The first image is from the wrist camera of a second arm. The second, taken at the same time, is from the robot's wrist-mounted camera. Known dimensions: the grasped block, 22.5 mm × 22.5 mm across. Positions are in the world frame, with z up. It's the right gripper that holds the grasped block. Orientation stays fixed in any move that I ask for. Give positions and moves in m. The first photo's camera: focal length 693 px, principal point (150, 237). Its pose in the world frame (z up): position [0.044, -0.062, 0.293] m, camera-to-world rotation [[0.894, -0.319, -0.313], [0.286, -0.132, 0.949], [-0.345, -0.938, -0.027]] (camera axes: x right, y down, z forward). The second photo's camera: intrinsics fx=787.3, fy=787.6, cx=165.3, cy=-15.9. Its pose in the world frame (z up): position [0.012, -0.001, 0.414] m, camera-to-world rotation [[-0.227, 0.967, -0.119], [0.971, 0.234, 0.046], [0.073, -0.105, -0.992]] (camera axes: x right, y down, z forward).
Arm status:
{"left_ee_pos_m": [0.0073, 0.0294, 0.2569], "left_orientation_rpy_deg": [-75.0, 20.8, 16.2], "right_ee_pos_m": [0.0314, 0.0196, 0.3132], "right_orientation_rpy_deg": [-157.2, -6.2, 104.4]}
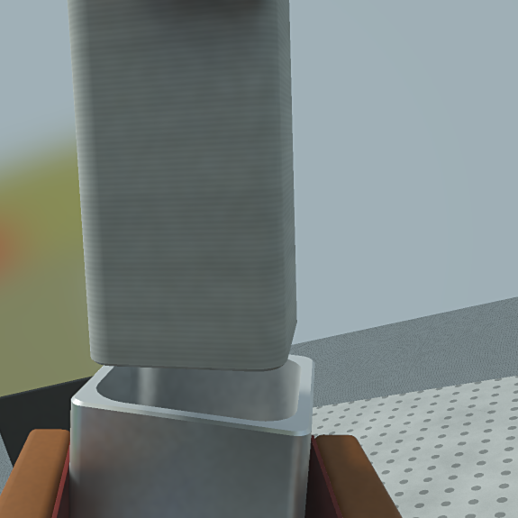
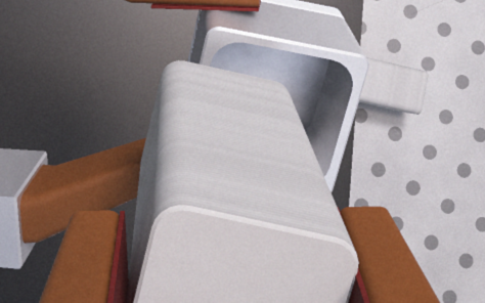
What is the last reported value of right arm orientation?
[-157.2, -6.2, 104.4]
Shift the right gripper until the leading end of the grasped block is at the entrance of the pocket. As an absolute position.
[0.0268, 0.0303, 0.3060]
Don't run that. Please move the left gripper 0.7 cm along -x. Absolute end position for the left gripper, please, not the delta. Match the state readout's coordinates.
[0.0003, 0.0294, 0.2569]
